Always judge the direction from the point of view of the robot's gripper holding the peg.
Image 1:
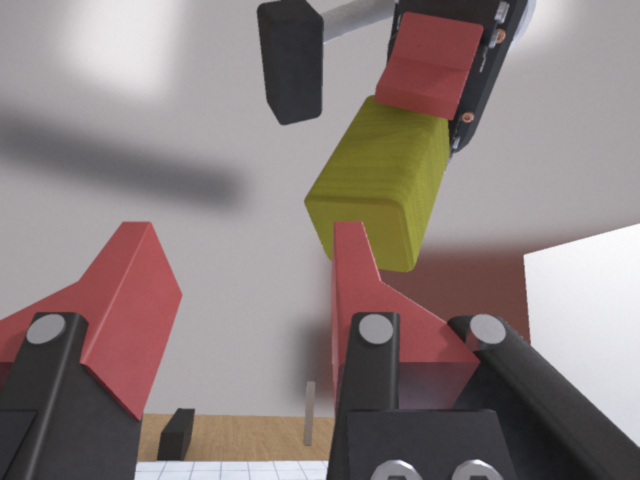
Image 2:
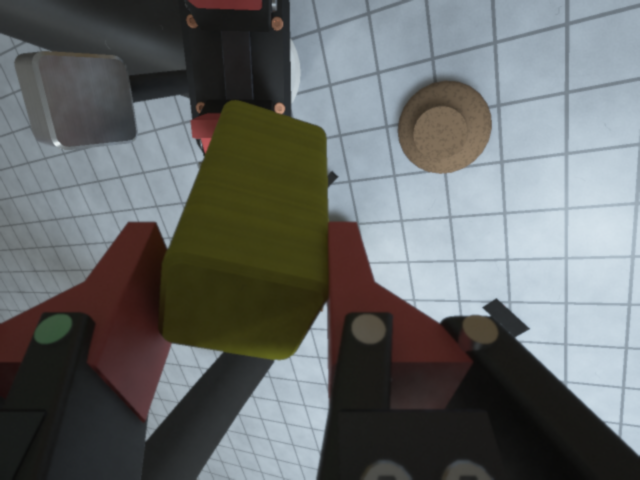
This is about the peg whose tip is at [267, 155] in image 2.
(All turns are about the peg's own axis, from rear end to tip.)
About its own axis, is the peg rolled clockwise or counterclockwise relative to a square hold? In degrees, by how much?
clockwise, 19 degrees
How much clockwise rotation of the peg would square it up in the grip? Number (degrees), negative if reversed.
-19
